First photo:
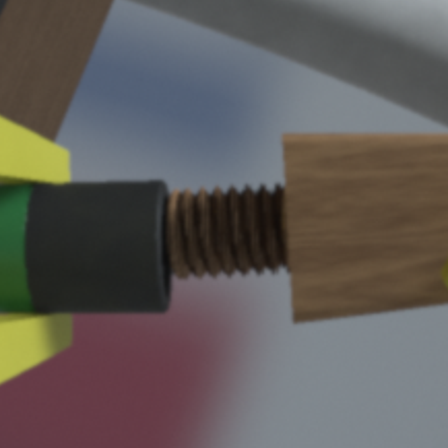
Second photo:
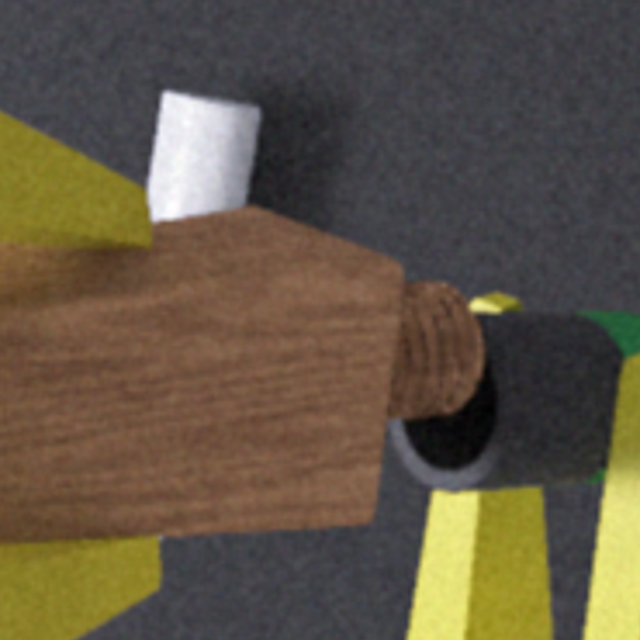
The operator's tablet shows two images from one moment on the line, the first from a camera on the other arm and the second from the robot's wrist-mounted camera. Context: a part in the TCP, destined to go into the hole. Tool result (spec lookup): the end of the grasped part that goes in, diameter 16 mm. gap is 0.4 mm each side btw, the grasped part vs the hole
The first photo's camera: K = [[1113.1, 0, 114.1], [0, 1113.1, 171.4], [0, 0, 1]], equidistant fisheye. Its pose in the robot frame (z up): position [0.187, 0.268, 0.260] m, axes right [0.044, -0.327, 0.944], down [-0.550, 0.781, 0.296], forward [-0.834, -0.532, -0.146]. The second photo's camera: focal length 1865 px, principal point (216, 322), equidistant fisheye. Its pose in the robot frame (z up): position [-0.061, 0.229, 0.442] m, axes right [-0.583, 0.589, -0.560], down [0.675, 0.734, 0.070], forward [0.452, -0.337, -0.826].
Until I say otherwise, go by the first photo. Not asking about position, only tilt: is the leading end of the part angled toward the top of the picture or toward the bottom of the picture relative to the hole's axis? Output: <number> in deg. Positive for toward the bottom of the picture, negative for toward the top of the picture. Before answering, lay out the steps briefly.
Leading end at (175, 234)
30 mm back along its center line: (352, 224)
If it were straight, that would be at (352, 230)
The difference has a component of 6.4 px toward the top of the picture
At about 6.0 px/mm, that's 6.4 / 6.0 = 1.1 mm
Its rear end leans asin(1.1 / 30) = 2° that way, so its leading end points toward the bottom of the picture
Final answer: +2
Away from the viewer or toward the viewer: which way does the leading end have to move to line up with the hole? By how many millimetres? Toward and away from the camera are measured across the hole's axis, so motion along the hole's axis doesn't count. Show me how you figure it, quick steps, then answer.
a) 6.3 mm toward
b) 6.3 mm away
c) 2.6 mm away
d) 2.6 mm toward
The first photo: leading end at (175, 234), hole at (166, 246)
The second photo: leading end at (441, 347), hole at (447, 402)
Let g be the gap along the axis, d the offset away from the first photo's camera, and s the offset downward in the first photo
s ≈ -2.0 mm
In the first photo it looks 1.5 mm out along the axis: 0.99 g + 0.11 d = 1.5
In the second photo it looks -6.6 mm across the axis (down is positive): -0.94 d + 0.33 s = -6.6
Solving: g = 0.8 mm, d = 6.3 mm
Final answer: a
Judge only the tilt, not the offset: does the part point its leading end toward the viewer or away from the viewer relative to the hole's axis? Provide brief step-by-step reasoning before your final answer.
If it were straight, the part would be seen about 84° from end-on
It's seen about 80° from end-on
Its rear end leans 84 - 80 = 4° toward the viewer, so its leading end points away from the viewer
Final answer: Away
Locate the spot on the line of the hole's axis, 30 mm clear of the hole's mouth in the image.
(350, 242)
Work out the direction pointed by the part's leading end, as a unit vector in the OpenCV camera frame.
[-0.97, 0.07, 0.23]
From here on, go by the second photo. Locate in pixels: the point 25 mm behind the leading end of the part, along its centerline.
(271, 364)
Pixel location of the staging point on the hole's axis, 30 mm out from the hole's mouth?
(249, 409)
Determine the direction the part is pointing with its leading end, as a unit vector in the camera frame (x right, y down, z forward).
[0.82, -0.07, 0.56]
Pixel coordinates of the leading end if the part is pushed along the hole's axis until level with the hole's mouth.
(446, 347)
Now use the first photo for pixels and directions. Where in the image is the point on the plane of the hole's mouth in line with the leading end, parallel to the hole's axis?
(170, 234)
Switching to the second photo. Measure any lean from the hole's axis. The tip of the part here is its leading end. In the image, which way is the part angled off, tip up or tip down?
Tip up
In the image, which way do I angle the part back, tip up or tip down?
Tip down
